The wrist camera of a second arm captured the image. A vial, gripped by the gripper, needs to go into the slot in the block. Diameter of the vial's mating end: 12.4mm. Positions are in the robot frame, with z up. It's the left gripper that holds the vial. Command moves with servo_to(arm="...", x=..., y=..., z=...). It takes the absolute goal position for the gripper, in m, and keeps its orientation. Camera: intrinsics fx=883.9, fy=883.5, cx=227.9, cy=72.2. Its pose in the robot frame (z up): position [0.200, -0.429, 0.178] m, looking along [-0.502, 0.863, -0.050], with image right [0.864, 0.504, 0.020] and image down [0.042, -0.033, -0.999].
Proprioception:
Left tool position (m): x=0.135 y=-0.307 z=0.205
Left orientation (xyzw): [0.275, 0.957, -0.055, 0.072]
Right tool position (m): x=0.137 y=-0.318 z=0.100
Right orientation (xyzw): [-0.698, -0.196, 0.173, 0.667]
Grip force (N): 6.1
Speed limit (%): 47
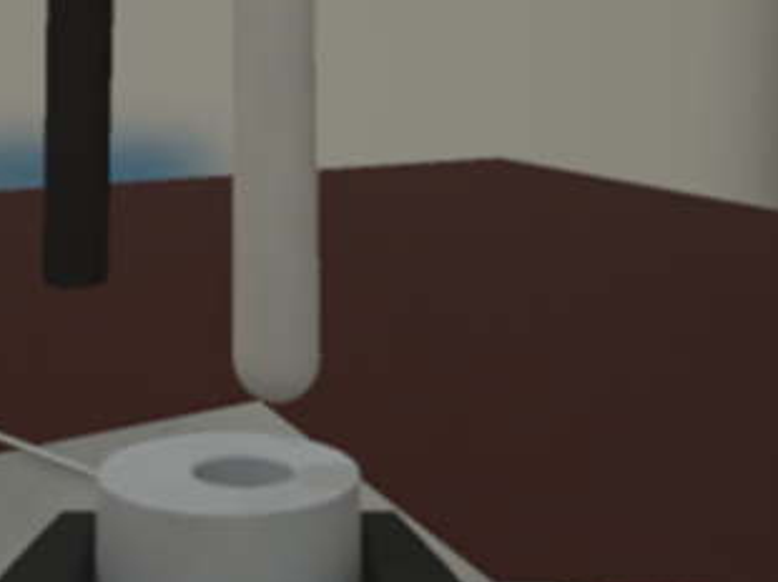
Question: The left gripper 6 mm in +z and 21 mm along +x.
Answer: servo_to(arm="left", x=0.156, y=-0.307, z=0.211)
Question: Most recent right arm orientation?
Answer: [-0.698, -0.196, 0.173, 0.667]
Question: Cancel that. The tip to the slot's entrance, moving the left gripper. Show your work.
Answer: Now at x=0.135 y=-0.307 z=0.205
Move by x=-0.003 y=-0.003 z=-0.010
x: 0.135 - 0.003 = 0.132
y: -0.307 - 0.003 = -0.310
z: 0.205 - 0.010 = 0.195
Answer: servo_to(arm="left", x=0.132, y=-0.310, z=0.195)
